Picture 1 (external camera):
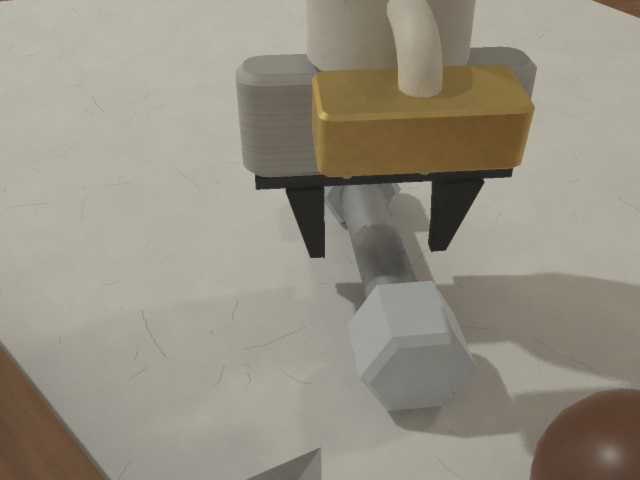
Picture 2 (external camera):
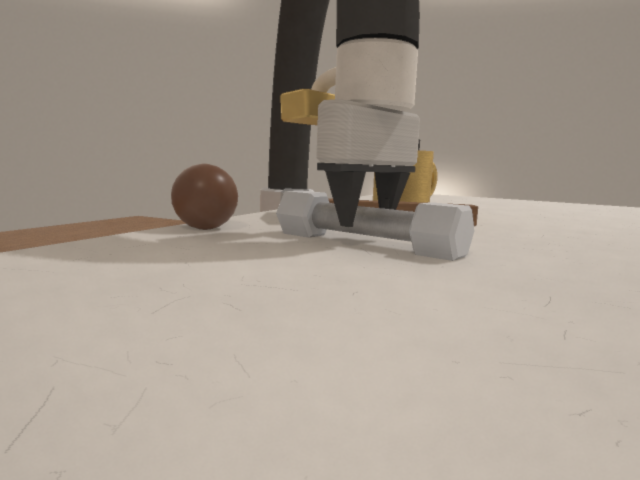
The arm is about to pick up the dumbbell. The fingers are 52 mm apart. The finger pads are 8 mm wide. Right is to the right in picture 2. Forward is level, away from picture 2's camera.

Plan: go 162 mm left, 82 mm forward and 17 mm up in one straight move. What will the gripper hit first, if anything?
The dumbbell
